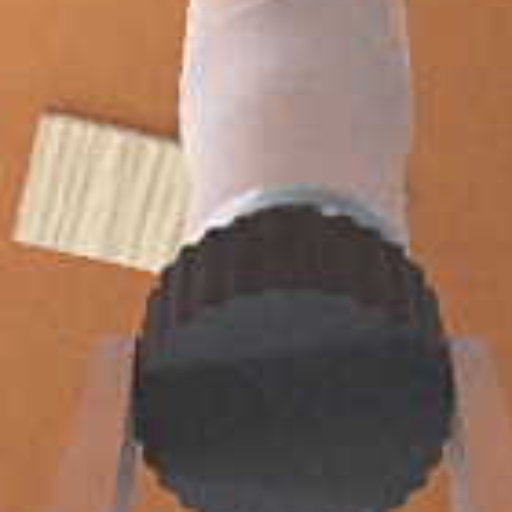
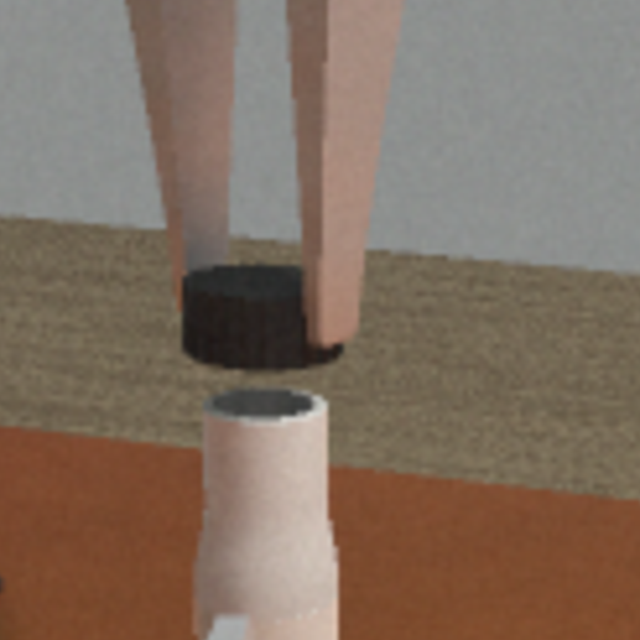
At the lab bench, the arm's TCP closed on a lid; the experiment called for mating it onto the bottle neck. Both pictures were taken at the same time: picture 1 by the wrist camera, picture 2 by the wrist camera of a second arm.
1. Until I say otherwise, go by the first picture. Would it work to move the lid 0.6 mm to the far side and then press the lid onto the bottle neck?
Yes. It's already straight, so go ahead.
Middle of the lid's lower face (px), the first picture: [292, 335]
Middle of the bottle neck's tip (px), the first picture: [297, 281]
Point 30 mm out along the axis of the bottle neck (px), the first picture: [298, 472]
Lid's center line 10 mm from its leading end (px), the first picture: [292, 399]
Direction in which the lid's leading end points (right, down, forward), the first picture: [0.00, -0.55, 0.83]
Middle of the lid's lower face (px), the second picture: [263, 350]
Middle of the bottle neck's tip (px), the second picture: [264, 403]
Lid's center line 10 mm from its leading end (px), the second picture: [263, 297]
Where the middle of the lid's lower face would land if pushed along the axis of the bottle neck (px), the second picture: [264, 404]
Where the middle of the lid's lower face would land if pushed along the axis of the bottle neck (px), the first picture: [292, 276]

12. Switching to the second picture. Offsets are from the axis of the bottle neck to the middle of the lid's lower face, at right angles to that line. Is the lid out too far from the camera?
No

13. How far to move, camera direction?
0.8 mm away from the camera.
